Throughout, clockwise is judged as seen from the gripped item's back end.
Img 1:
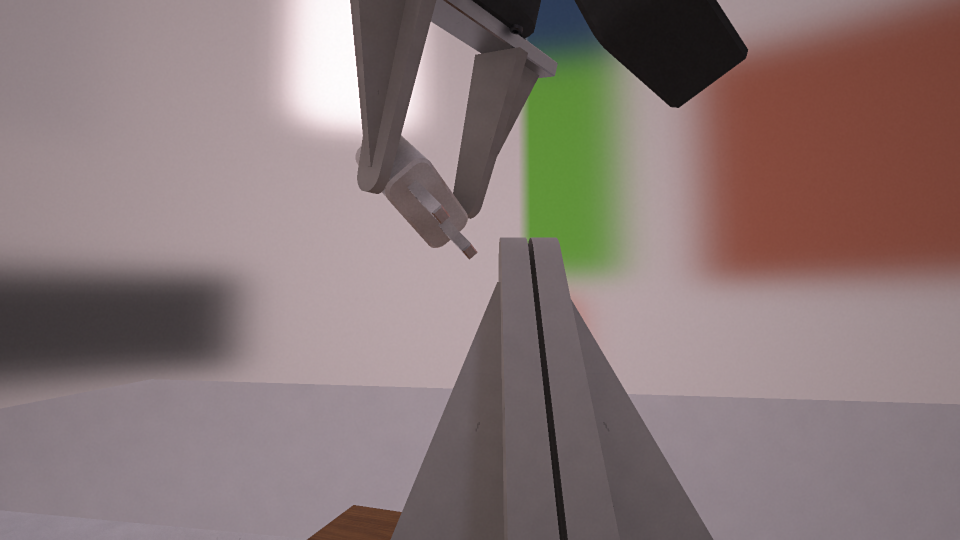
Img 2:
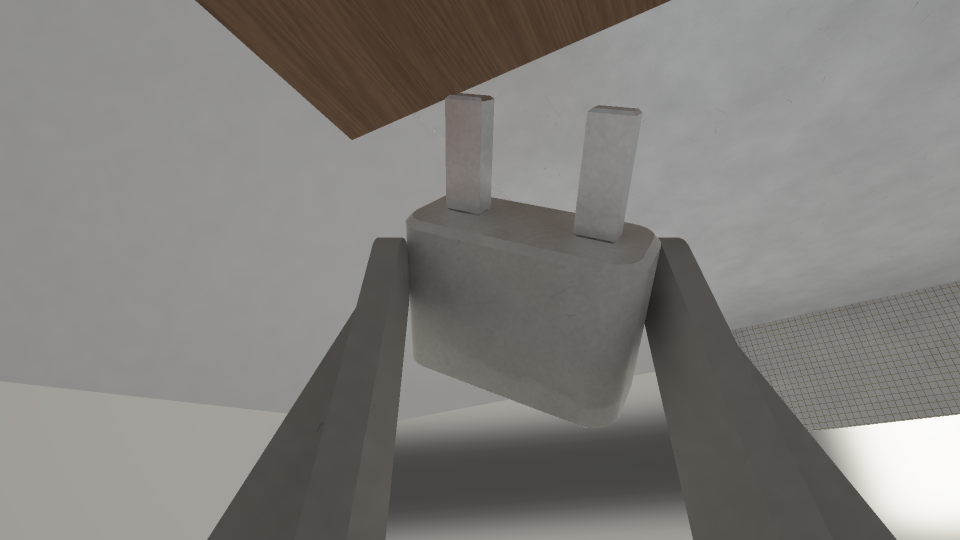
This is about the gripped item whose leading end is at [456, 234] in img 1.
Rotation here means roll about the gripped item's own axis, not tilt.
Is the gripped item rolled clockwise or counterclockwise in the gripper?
counterclockwise
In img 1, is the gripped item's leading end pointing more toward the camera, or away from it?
toward
